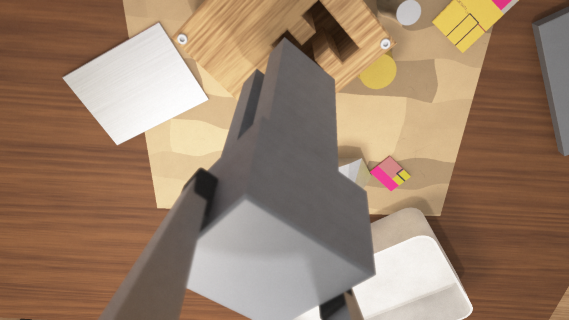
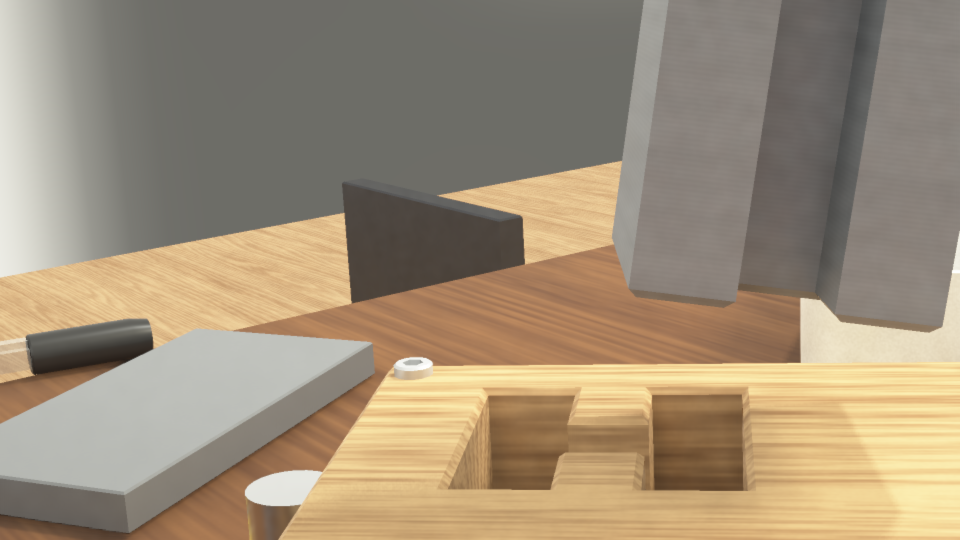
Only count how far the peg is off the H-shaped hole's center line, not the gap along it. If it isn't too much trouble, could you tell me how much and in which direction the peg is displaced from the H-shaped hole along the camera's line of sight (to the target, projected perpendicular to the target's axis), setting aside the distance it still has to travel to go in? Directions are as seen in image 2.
1.5 mm toward the camera
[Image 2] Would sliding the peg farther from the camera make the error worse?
No
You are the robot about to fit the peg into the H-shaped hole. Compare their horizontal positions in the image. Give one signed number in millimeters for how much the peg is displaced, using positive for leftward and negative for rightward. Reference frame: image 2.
-22.1 mm
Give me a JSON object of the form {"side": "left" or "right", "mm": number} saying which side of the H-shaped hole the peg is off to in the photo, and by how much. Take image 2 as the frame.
{"side": "right", "mm": 22.1}
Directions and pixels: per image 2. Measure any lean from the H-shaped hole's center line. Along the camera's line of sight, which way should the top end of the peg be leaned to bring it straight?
Toward the camera
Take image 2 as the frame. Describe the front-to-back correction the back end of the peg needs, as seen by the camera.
Leaning toward the camera
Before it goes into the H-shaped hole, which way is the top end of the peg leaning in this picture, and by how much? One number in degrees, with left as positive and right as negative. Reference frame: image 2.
-9°
